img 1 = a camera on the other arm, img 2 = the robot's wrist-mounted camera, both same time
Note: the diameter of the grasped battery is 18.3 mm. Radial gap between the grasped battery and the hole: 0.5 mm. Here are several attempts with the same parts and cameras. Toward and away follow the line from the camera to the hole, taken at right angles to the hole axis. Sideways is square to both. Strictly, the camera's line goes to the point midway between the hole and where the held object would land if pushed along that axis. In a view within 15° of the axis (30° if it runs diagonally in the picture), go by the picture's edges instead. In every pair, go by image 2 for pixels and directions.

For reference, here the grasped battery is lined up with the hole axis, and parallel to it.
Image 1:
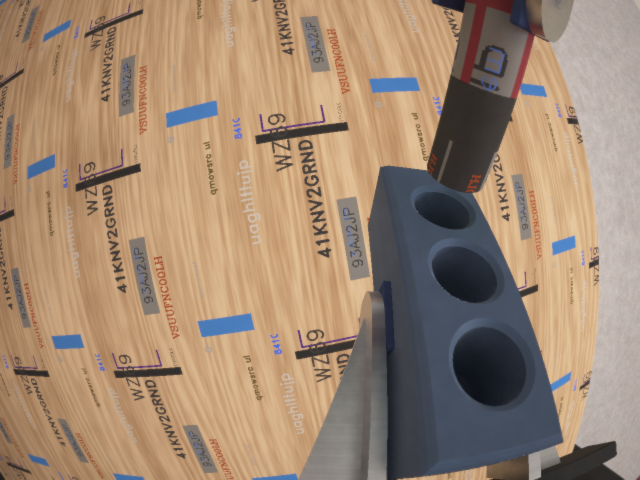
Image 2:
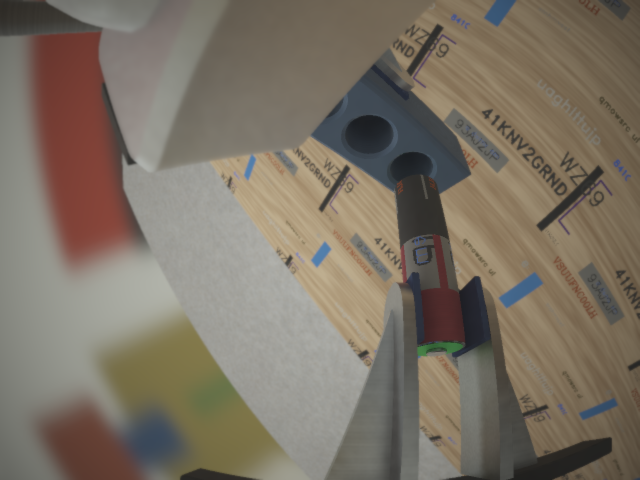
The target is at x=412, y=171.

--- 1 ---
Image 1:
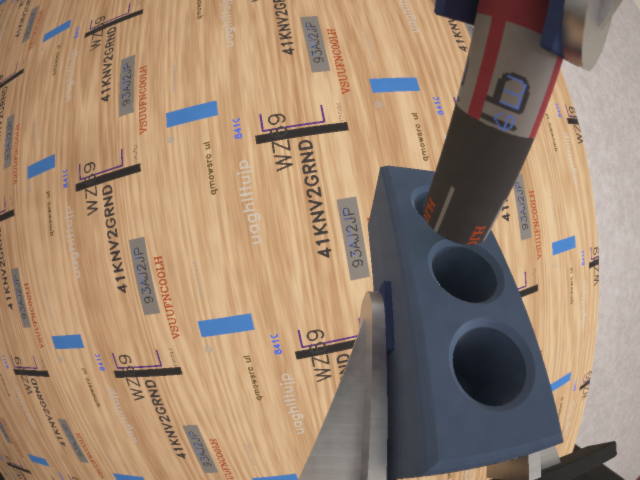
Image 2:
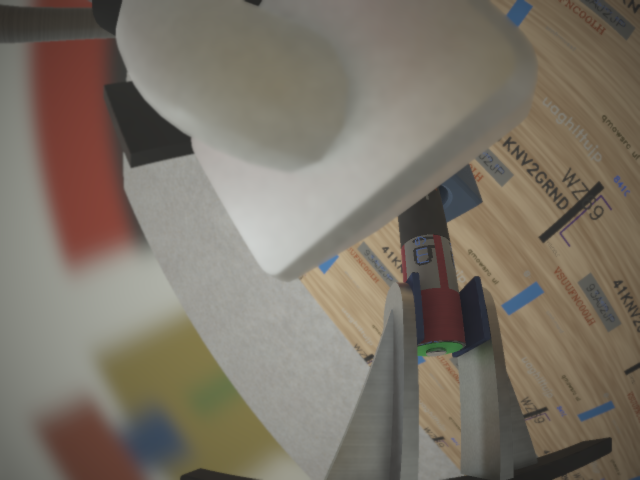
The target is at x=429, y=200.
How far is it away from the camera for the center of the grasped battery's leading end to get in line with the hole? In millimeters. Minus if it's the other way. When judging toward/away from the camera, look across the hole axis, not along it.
17.5

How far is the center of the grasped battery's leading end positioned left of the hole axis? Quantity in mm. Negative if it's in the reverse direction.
4.7
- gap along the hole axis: 8.6 mm

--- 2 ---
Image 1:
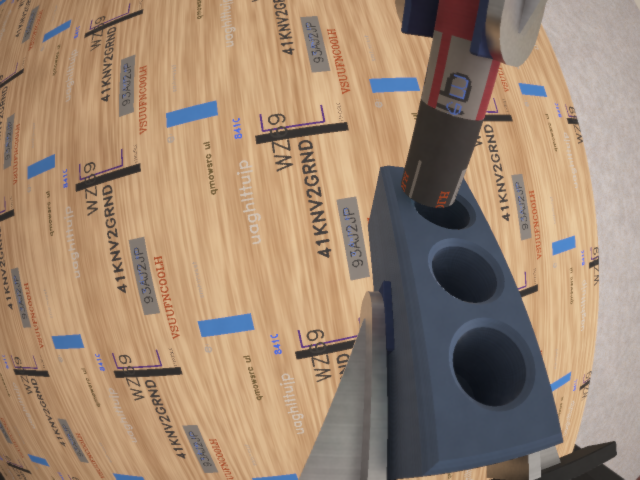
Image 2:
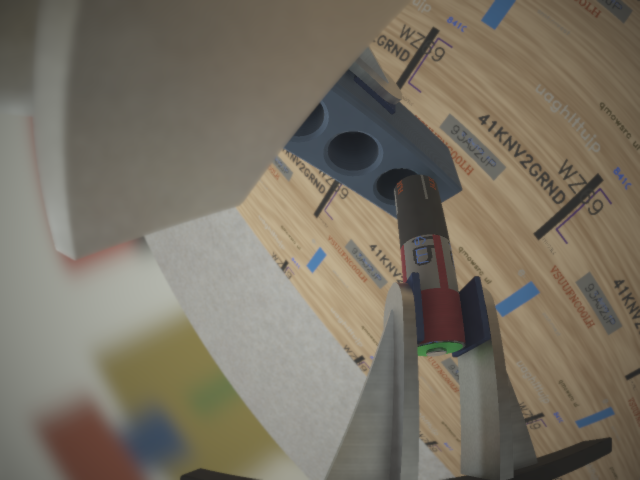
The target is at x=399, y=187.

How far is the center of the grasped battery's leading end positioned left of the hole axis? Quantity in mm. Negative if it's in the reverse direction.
-6.6
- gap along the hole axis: 2.3 mm
